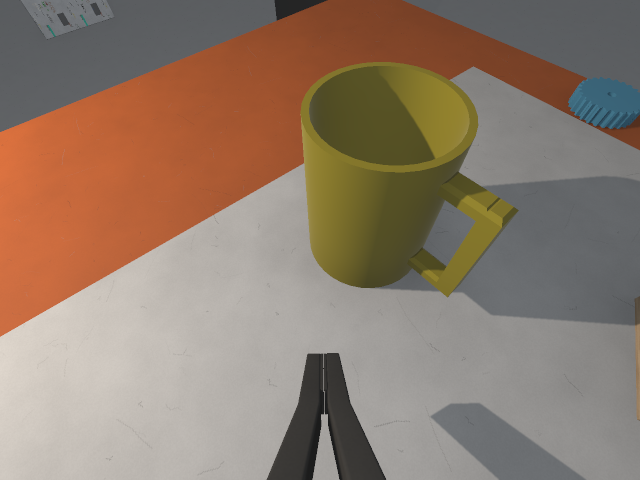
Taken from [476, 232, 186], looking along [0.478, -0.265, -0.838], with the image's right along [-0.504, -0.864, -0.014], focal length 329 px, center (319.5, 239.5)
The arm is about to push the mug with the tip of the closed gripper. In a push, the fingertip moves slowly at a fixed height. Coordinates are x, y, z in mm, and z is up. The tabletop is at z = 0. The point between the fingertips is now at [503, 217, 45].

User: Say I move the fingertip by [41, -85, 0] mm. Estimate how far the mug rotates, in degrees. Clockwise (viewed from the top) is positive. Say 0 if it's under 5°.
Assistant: -27

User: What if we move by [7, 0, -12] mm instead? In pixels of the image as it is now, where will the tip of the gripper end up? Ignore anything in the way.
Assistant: [315, 356]
